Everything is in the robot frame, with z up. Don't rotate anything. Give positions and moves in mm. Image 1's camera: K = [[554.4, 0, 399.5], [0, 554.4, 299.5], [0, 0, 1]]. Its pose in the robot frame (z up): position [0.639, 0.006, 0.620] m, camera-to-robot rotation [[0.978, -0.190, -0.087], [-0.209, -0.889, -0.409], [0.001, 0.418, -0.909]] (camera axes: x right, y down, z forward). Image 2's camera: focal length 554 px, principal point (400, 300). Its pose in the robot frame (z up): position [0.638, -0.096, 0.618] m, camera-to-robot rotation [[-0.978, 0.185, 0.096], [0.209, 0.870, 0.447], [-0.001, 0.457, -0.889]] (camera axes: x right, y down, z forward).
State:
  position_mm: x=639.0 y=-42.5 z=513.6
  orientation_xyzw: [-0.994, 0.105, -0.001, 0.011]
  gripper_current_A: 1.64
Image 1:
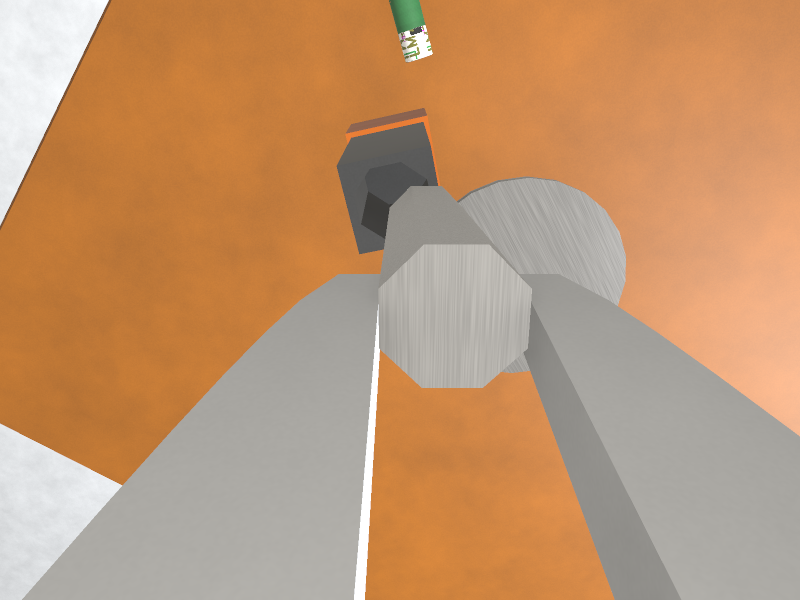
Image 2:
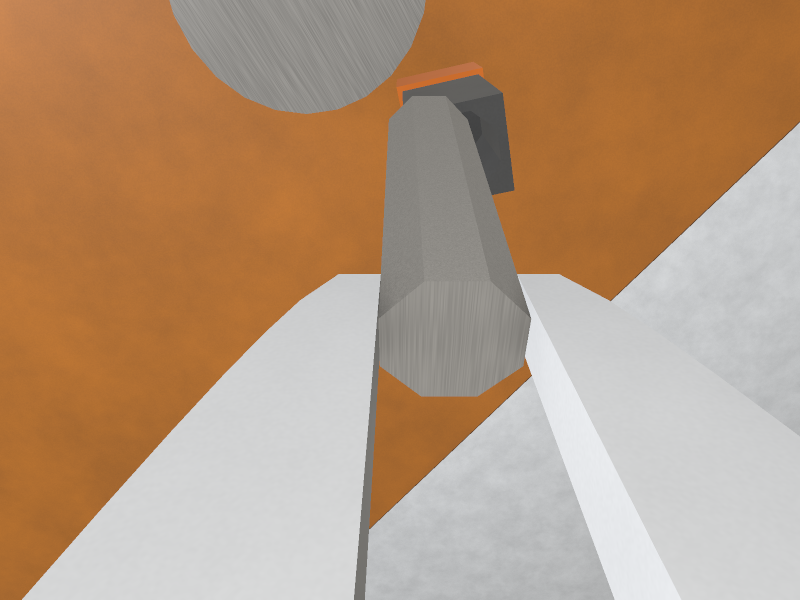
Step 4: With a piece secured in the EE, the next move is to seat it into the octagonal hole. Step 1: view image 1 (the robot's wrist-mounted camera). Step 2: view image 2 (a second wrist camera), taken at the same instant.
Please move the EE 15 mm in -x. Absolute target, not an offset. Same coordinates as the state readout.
x=624.0 y=-42.5 z=513.6
